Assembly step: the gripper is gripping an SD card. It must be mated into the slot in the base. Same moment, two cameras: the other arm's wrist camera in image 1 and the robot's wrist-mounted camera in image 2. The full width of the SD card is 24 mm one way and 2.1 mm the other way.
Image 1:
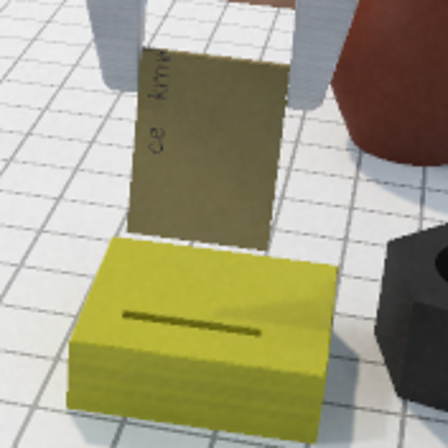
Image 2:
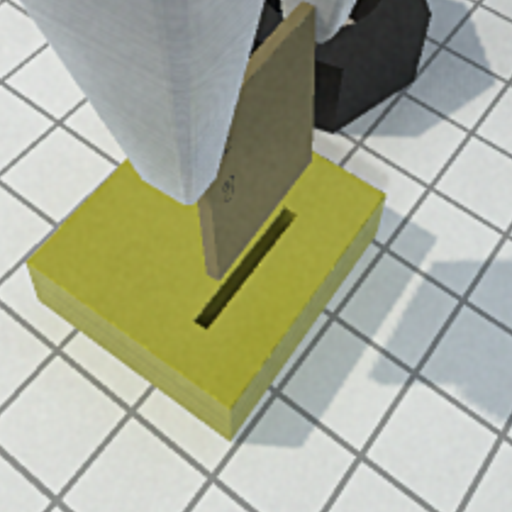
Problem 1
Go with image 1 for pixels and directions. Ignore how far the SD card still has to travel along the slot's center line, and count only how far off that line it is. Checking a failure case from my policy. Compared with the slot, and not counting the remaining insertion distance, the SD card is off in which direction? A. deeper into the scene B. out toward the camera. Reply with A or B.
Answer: B

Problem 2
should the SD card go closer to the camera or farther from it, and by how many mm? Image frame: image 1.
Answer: farther from the camera, 2.0 mm

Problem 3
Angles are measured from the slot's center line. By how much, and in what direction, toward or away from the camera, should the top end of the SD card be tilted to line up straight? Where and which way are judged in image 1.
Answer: 5° toward the camera

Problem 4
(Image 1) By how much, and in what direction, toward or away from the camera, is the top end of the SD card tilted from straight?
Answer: 5° away from the camera
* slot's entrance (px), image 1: [192, 323]
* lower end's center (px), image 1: [197, 240]
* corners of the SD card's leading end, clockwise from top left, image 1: [127, 228], [268, 247], [267, 252], [126, 233]
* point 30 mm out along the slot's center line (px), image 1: [204, 166]
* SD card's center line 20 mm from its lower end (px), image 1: [209, 127]
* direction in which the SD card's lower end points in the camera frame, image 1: [-0.05, 0.90, 0.43]
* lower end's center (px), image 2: [262, 215]
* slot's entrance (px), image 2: [248, 264]
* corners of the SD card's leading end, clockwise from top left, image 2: [300, 155], [312, 161], [219, 282], [206, 275]
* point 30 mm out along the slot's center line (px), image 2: [253, 158]
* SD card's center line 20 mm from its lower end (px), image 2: [258, 126]
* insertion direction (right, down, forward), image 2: [-0.06, 0.65, 0.76]
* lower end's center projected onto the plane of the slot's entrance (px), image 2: [258, 272]
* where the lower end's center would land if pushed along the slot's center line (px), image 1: [189, 328]
